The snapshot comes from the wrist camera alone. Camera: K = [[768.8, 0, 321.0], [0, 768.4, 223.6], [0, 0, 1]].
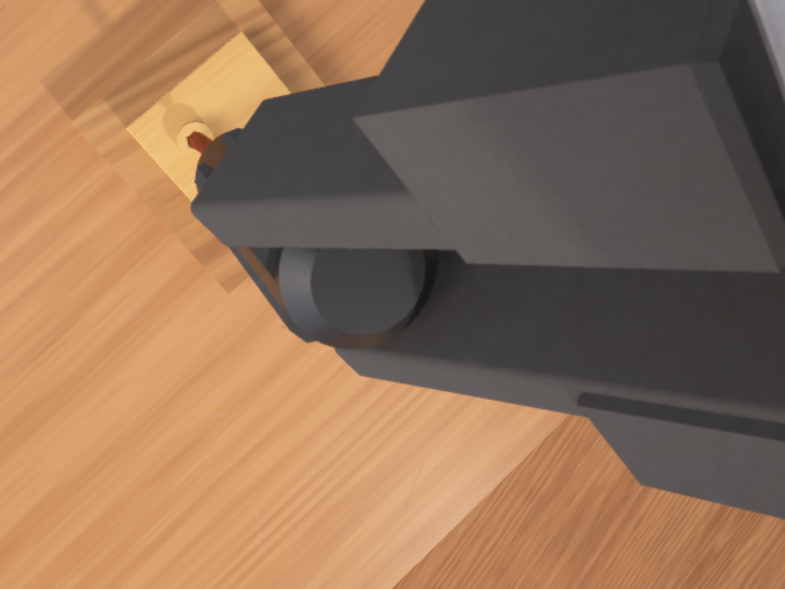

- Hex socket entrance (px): (195, 140)
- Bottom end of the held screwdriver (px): (196, 138)
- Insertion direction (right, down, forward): [-0.25, -0.16, 0.95]

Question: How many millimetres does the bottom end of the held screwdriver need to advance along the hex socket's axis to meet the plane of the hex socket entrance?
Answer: Can't tell exactly from nearly end-on: probably 0 to 18 mm. A look from the side would help.
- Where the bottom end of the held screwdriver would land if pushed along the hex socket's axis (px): (194, 137)
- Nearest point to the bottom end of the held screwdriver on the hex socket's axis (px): (197, 141)

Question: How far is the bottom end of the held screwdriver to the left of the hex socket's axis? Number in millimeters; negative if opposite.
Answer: +0.3

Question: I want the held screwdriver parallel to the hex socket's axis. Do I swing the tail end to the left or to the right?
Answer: Left

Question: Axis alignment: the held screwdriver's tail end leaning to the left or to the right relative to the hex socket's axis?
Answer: Right

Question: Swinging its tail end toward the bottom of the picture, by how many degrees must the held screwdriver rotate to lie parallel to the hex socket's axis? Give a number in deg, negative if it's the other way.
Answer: -3

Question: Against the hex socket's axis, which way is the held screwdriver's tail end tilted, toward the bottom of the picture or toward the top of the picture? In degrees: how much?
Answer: 3° down

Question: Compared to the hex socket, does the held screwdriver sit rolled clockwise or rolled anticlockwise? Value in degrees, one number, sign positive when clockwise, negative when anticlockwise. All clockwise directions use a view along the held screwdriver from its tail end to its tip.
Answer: -3

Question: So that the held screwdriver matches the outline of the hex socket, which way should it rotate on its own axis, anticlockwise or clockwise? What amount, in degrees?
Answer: 3° clockwise

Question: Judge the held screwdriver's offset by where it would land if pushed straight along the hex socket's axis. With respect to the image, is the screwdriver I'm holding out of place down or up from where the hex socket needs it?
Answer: up

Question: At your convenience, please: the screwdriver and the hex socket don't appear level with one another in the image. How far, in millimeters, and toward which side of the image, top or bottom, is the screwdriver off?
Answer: Toward the top, 0.8 mm
